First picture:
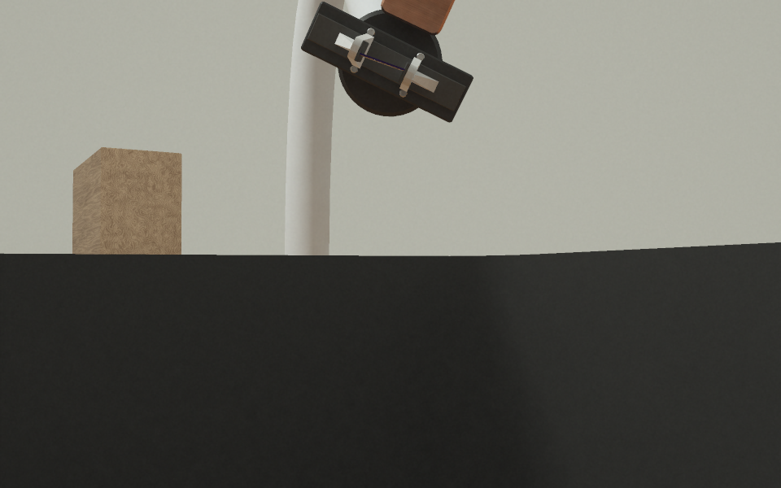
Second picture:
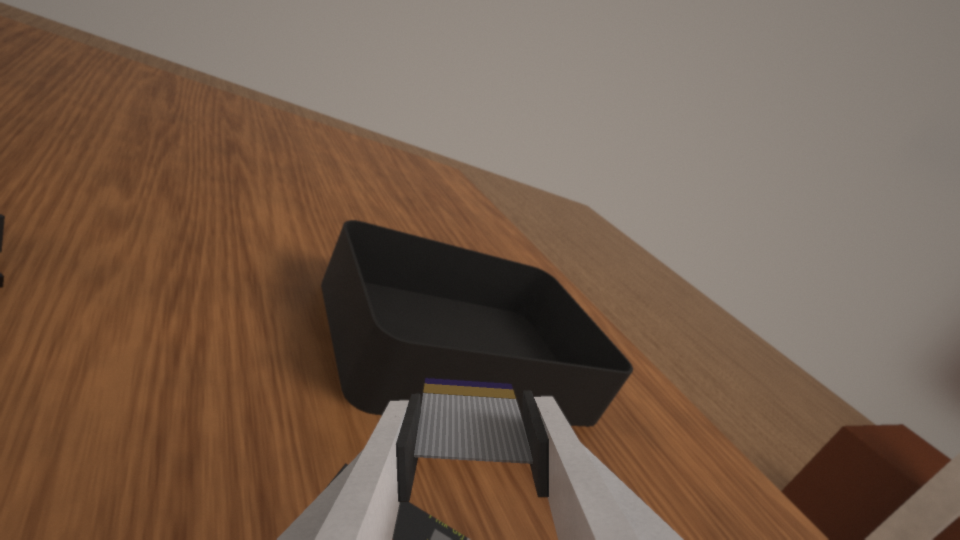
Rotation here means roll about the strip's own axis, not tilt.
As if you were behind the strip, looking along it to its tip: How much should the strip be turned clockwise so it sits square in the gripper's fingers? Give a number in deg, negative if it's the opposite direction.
-6

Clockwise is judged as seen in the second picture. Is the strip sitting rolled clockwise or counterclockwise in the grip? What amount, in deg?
clockwise, 6°

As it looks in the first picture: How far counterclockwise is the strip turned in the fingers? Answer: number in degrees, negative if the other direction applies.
6

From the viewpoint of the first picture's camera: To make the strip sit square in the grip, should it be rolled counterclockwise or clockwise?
clockwise
